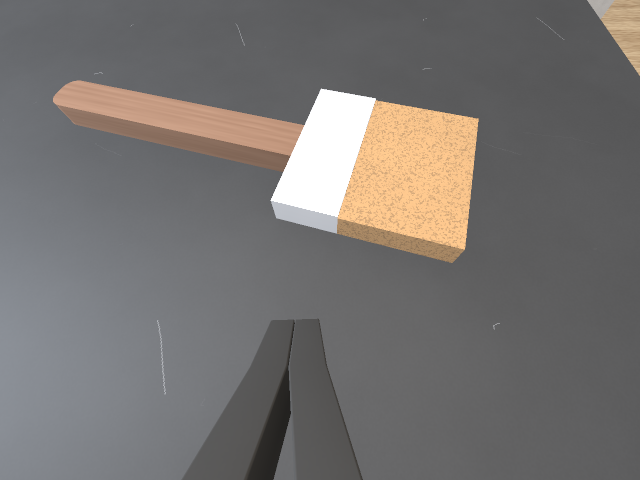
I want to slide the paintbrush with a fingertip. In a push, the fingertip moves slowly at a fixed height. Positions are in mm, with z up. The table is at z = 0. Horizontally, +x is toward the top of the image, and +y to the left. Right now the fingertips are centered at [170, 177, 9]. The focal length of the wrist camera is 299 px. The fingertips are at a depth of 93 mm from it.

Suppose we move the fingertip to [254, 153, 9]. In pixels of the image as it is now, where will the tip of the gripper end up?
[356, 138]

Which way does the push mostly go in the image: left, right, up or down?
up

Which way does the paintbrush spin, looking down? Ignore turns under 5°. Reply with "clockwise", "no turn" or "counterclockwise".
counterclockwise

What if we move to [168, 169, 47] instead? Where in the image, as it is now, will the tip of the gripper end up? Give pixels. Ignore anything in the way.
[316, 320]

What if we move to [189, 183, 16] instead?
[276, 274]

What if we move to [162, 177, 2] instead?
[297, 370]
